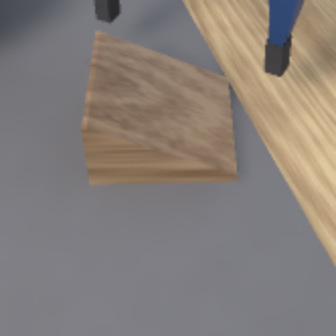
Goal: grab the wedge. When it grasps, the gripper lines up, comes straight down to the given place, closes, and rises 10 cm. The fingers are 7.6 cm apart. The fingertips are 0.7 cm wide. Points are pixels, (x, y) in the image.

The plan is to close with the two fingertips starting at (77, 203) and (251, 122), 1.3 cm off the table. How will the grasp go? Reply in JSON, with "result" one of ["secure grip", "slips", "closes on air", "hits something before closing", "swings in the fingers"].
{"result": "slips"}
